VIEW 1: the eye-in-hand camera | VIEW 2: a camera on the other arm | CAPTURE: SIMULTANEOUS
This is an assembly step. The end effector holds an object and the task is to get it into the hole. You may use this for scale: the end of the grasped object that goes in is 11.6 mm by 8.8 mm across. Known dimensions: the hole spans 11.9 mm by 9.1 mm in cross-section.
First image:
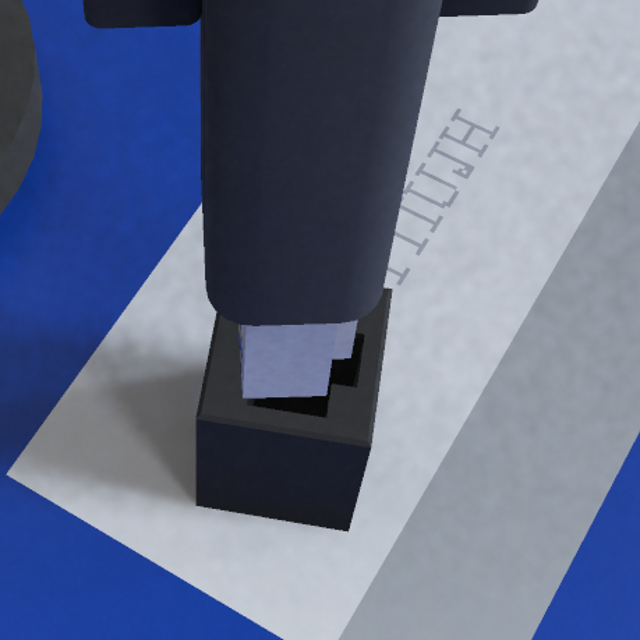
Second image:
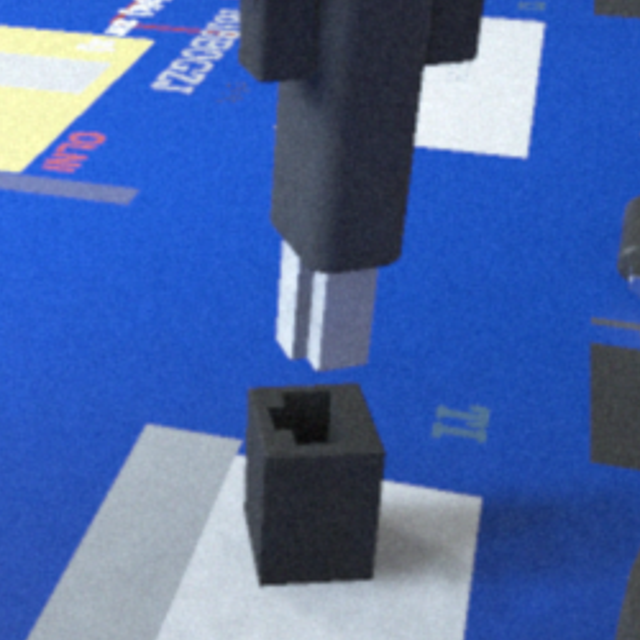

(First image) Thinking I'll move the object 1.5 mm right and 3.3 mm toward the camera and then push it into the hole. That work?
Not yet. That move goes the wrong way. Tilt the object's top 2° toward the camera, pivoting on its lower end. Turn it 12° clockwise, as seen from its top. Shift the object 1.5 mm right and 3.3 mm away from the camera. Then slide it straight in.
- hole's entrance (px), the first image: (296, 350)
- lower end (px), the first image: (279, 335)
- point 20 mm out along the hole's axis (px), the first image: (312, 228)
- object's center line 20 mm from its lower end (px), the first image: (292, 190)
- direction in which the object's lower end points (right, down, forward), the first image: [0.04, 0.49, 0.87]
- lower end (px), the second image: (324, 344)
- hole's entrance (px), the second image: (314, 416)
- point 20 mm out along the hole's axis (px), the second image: (323, 279)
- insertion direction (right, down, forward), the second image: [0.00, 0.87, 0.49]
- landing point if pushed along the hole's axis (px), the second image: (320, 401)
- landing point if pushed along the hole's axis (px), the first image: (274, 382)
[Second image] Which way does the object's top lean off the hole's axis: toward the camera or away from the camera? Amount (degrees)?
2° toward
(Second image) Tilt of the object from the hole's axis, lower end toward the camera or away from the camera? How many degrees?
2° away
